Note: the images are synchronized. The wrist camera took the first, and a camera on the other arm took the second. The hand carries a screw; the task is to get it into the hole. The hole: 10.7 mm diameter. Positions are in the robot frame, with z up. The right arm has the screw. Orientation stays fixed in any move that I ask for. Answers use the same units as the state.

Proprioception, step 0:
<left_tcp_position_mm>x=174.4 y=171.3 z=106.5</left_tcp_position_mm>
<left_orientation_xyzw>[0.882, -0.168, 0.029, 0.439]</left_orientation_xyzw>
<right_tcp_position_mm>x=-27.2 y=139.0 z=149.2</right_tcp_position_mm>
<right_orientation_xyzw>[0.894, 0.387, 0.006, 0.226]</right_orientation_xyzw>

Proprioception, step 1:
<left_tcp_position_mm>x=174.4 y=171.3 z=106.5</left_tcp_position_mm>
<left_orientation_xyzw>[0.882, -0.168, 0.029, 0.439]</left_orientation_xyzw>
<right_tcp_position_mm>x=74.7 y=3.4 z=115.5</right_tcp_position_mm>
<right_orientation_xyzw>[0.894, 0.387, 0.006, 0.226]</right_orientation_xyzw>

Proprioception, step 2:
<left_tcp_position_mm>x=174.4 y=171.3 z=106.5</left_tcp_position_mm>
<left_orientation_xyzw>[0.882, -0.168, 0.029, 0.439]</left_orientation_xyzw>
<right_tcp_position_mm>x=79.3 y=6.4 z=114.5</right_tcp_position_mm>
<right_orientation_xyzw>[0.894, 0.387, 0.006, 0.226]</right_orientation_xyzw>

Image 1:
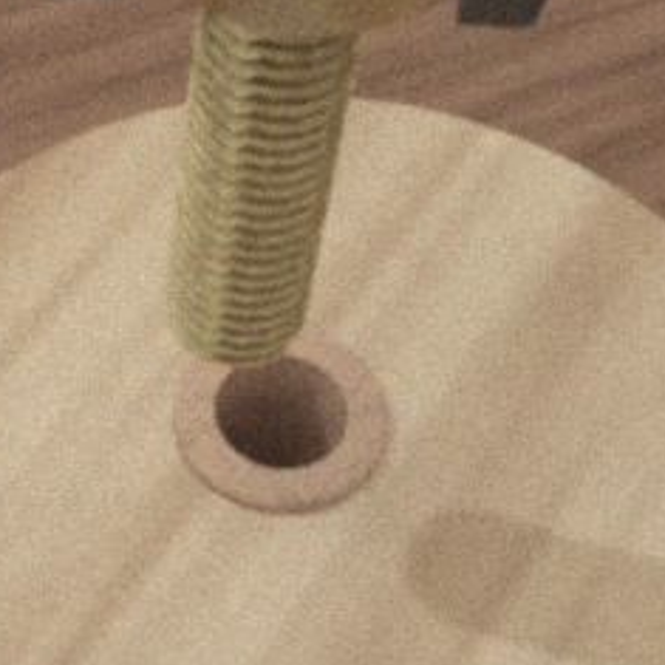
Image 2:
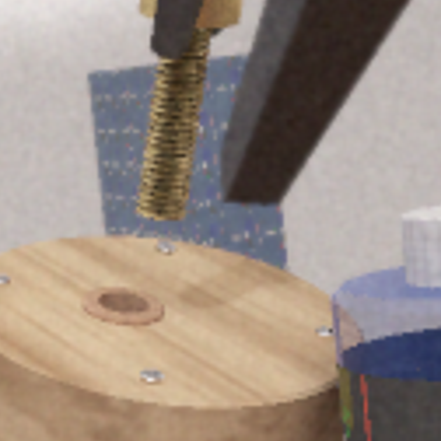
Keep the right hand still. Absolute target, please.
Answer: x=79.3 y=6.4 z=114.5
